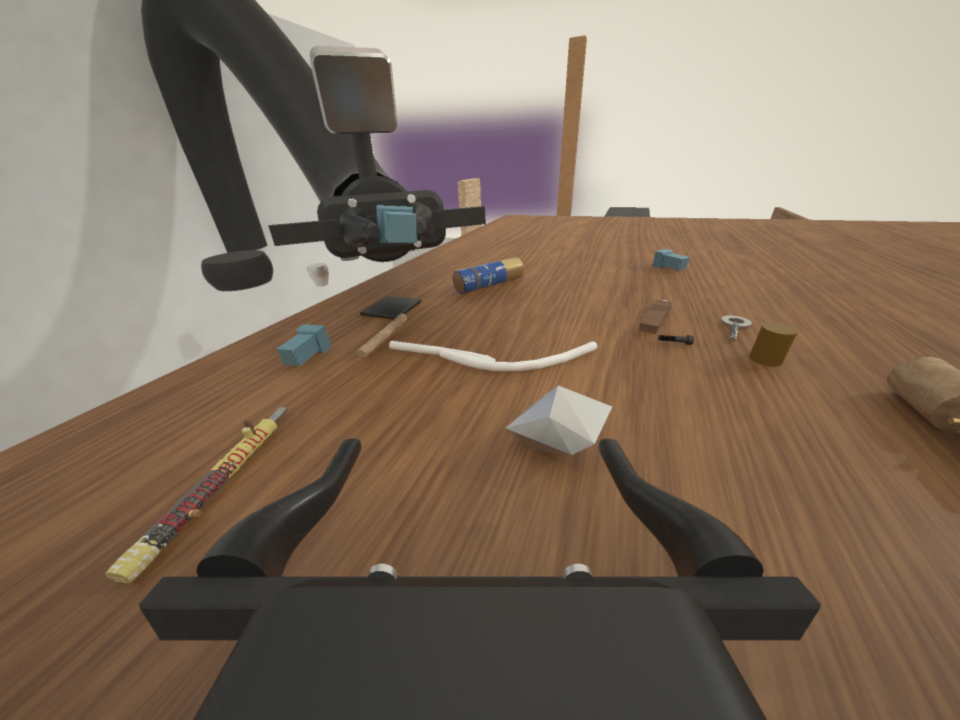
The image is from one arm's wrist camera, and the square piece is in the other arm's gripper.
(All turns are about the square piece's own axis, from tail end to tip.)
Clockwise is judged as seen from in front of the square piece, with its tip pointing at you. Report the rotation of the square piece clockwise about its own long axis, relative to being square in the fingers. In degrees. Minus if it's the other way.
6.6

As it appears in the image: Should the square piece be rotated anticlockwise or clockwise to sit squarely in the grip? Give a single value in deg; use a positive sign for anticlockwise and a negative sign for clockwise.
6.6
